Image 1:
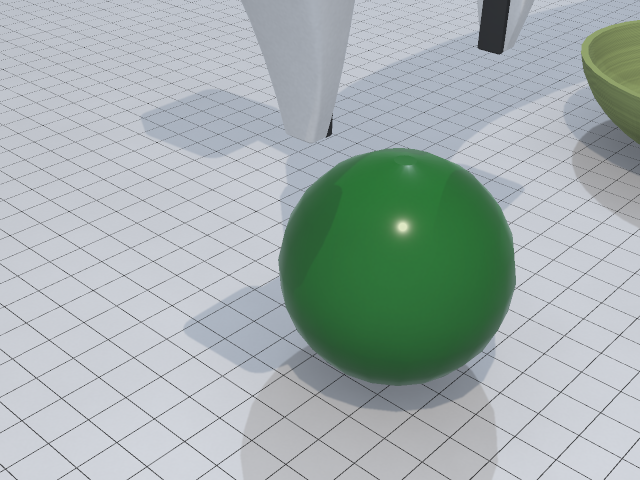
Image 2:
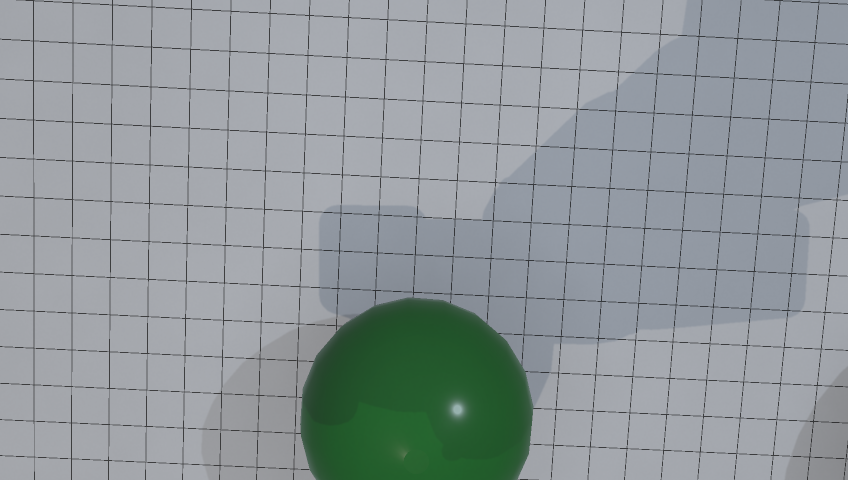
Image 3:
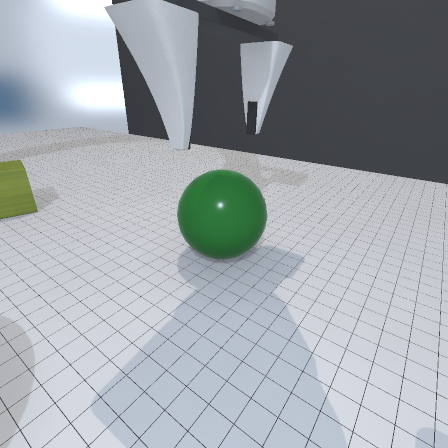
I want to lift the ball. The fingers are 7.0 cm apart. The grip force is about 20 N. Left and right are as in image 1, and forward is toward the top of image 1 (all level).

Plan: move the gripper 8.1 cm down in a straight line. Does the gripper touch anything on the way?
Yes.
